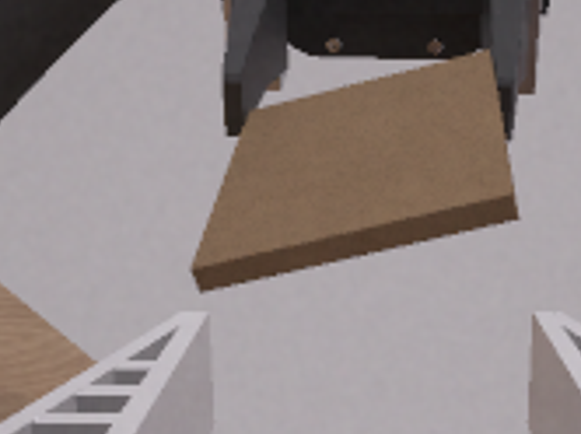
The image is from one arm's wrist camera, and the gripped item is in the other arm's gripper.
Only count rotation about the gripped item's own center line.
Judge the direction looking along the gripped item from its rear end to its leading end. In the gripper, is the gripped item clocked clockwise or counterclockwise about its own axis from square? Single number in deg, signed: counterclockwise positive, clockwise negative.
-15.5
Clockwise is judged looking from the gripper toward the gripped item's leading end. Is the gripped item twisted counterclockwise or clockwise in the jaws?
Clockwise
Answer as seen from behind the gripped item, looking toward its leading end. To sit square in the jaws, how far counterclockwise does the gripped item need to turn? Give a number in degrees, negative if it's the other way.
+15.5
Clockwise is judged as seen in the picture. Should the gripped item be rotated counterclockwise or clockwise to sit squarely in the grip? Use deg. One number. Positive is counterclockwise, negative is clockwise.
-15.5
